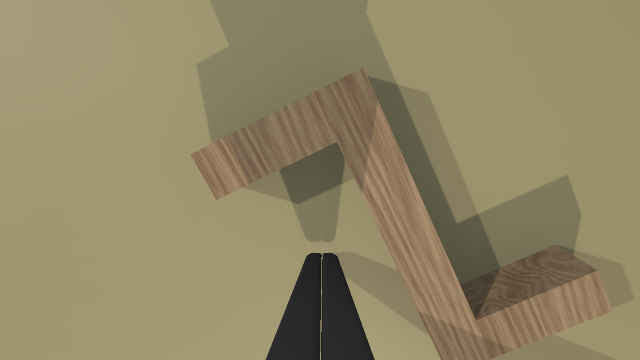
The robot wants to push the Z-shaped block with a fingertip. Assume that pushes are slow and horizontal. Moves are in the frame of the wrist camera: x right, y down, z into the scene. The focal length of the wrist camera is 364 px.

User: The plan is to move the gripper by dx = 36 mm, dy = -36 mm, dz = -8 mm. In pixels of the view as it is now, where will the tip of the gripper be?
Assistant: (426, 158)

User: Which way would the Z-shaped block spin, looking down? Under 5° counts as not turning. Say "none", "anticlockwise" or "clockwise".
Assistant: clockwise
